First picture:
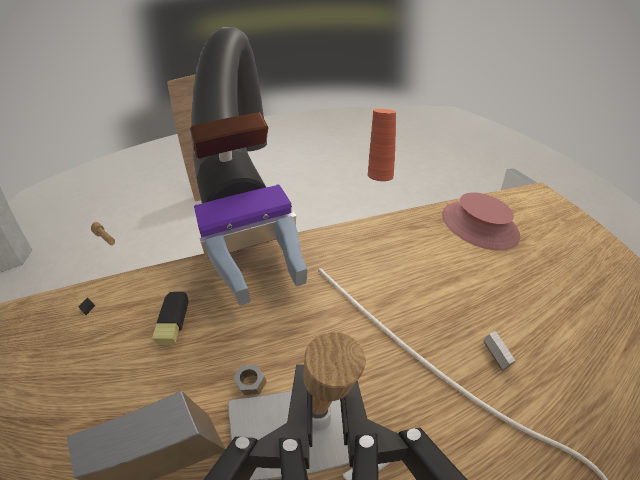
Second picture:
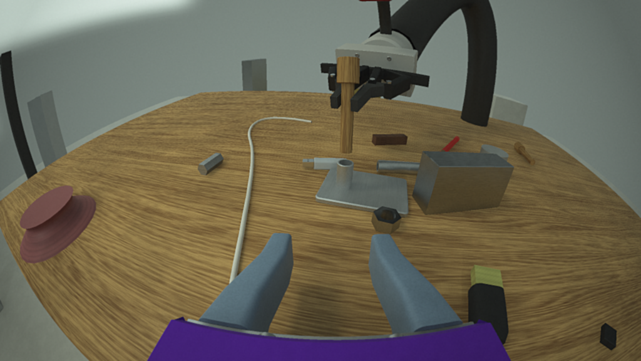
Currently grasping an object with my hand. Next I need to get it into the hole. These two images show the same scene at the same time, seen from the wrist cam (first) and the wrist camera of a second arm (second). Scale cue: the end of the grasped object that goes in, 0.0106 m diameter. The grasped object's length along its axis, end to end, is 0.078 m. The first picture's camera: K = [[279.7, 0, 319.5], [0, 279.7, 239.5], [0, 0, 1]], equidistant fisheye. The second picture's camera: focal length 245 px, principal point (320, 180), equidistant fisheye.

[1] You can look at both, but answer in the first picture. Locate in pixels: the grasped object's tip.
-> (318, 405)

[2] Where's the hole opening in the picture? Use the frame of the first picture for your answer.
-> (318, 409)

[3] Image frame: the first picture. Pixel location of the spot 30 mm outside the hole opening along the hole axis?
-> (315, 391)

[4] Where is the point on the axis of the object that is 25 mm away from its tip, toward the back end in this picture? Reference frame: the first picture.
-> (322, 396)

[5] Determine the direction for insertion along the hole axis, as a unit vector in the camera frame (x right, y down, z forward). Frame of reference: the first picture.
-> [0.03, 0.79, 0.61]

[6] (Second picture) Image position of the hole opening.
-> (345, 162)

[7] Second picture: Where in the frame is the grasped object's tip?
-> (345, 152)

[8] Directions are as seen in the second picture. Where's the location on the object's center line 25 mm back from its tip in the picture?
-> (347, 122)

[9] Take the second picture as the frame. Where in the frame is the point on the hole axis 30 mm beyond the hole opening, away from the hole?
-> (348, 129)

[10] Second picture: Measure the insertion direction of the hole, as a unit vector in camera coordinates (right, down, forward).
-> [-0.03, 0.87, 0.50]

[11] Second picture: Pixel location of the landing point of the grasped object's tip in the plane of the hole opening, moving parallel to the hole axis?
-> (345, 162)

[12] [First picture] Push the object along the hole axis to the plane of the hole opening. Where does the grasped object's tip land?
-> (319, 410)

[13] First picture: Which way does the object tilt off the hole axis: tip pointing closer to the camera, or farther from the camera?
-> farther

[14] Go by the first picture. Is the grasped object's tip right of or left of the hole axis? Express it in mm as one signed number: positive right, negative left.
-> 0.7
